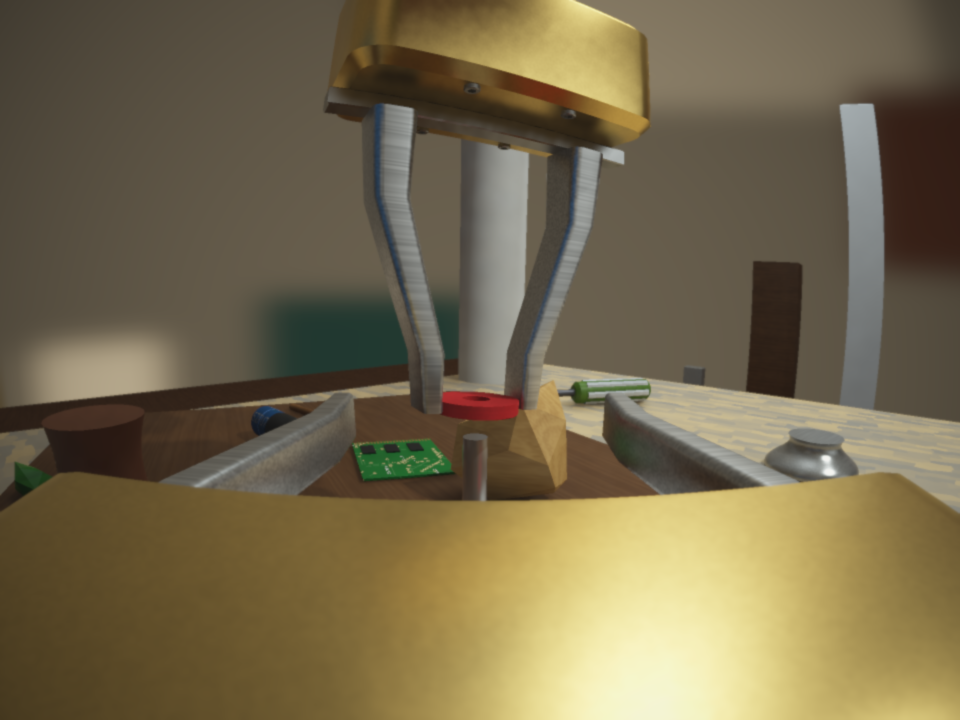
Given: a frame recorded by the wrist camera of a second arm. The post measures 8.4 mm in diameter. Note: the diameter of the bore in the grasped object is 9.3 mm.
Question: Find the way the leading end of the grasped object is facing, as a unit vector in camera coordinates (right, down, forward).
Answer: [-0.05, 0.99, 0.10]
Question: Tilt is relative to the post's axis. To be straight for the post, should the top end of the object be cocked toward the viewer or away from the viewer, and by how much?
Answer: Toward the viewer, 2°
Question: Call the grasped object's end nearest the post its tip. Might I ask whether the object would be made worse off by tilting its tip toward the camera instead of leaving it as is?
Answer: Yes
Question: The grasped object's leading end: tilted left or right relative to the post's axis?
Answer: Left
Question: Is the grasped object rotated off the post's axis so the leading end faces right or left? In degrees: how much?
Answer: 2° left
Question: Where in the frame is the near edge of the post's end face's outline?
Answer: (475, 440)
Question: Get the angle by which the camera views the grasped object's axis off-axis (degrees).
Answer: 79
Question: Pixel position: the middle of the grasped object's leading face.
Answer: (475, 411)
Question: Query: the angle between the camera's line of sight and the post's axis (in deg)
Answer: 74
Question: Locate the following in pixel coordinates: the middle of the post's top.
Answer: (475, 436)
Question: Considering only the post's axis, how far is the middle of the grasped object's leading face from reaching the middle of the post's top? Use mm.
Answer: 9 mm
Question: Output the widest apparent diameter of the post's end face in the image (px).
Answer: 25
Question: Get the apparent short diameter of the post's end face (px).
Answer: 7
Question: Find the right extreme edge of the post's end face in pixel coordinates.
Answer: (487, 437)
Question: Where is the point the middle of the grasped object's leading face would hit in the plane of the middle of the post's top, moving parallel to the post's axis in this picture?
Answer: (475, 436)
